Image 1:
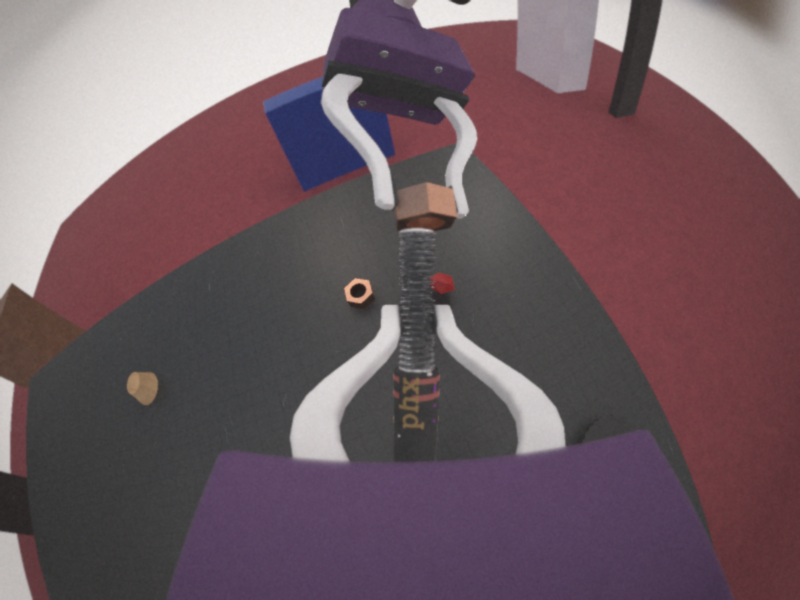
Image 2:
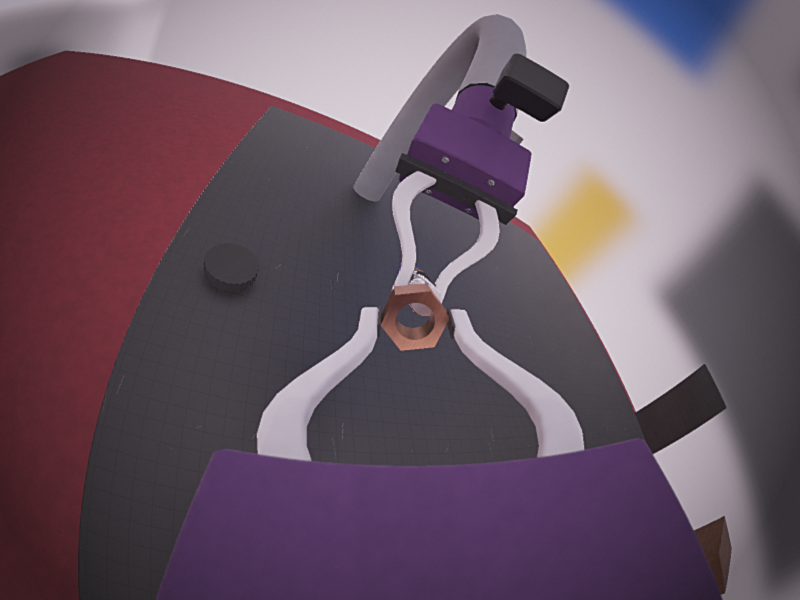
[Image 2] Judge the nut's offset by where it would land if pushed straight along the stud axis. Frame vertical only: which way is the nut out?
Toward the bottom
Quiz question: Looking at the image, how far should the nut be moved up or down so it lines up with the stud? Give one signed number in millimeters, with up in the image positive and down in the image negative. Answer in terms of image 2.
+4 mm
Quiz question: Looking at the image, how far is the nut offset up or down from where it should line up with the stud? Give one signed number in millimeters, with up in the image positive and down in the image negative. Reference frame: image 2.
-4 mm
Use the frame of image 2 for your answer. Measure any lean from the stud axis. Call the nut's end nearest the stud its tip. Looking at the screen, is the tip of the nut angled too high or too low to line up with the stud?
Too high
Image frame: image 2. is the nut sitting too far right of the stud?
no
